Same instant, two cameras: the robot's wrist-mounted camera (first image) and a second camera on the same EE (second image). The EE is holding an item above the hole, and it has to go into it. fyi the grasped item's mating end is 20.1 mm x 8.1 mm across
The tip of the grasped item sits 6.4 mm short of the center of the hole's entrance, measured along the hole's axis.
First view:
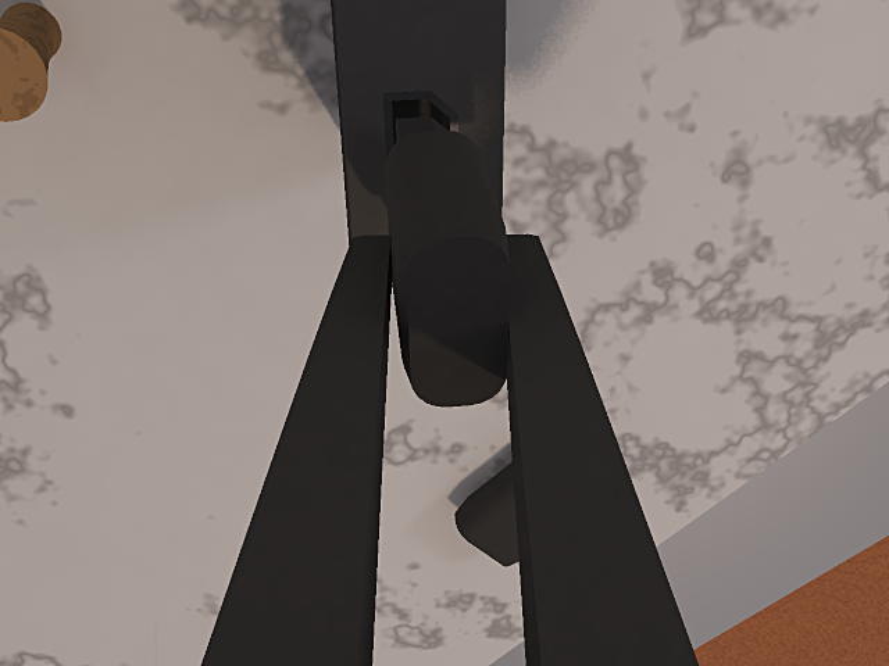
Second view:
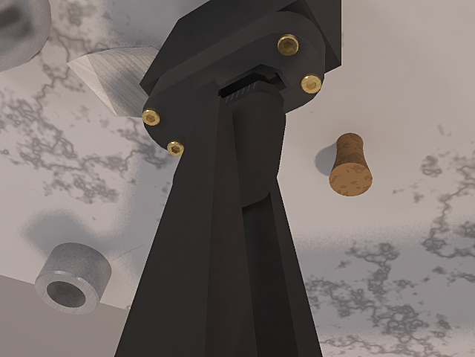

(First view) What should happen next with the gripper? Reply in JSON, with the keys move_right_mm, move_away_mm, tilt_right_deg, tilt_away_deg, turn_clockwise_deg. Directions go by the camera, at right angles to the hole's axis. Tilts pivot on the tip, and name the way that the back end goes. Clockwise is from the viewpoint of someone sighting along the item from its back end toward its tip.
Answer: {"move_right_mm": 0.0, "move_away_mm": 0.0, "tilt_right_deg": 0, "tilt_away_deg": 0, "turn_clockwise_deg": 0}
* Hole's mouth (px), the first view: (422, 164)
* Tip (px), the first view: (426, 183)
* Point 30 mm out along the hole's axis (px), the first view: (444, 263)
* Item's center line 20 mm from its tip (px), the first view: (441, 249)
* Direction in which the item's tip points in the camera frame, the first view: [-0.11, -0.55, 0.83]
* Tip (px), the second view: (244, 102)
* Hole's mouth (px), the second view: (247, 91)
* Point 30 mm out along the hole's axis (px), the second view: (230, 153)
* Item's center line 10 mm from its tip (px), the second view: (239, 122)
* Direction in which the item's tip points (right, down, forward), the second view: [0.15, -0.62, 0.77]
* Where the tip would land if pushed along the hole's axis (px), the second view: (247, 91)
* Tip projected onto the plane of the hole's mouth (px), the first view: (422, 165)
